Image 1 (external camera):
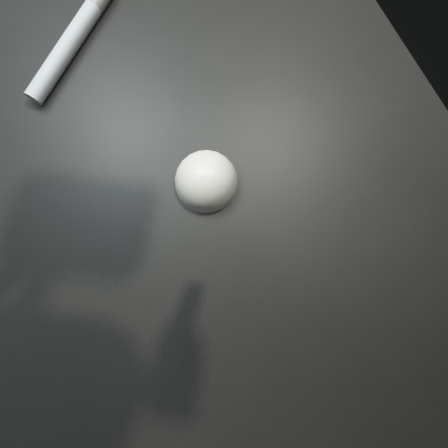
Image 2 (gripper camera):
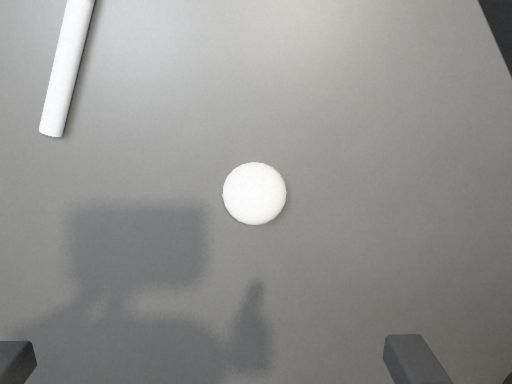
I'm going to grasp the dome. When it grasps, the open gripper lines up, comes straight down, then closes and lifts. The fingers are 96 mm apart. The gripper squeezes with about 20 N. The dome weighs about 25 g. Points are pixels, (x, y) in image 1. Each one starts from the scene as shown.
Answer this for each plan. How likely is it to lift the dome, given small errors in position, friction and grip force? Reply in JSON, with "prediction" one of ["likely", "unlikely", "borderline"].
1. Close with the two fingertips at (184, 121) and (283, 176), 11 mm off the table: {"prediction": "unlikely"}
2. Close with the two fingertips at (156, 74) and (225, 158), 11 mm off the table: {"prediction": "unlikely"}
